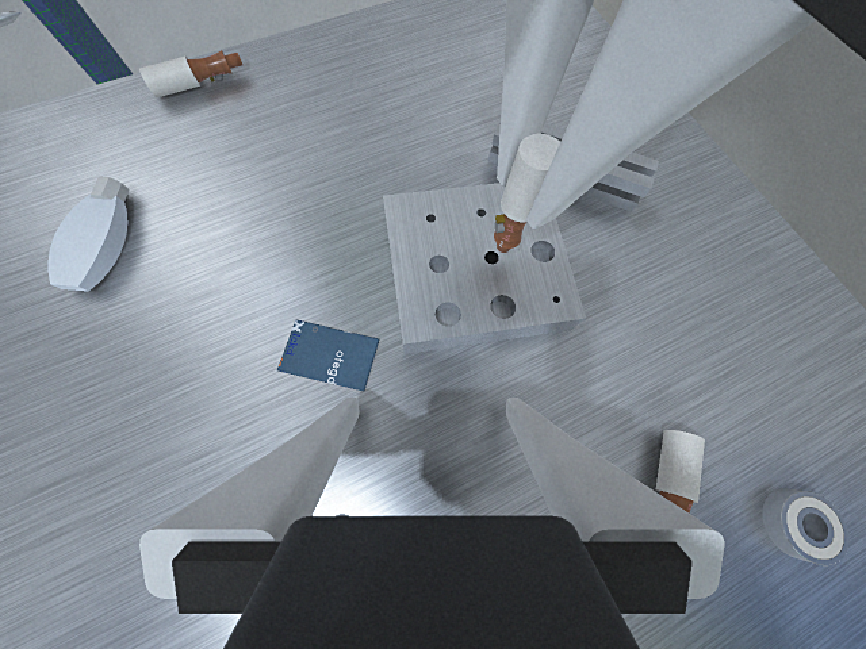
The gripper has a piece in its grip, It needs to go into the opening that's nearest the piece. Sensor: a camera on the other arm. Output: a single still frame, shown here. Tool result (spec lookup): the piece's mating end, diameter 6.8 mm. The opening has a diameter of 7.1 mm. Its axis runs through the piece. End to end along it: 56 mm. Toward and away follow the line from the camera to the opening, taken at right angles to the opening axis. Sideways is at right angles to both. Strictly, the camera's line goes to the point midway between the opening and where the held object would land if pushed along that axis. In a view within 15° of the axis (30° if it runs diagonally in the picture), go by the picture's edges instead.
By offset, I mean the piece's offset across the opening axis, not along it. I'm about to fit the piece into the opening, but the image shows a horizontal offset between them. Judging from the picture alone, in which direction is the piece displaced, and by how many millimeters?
Right, 3.3 mm.

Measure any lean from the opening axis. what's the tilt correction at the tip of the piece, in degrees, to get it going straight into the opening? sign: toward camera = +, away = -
-2°

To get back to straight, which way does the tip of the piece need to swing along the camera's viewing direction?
Away from the camera
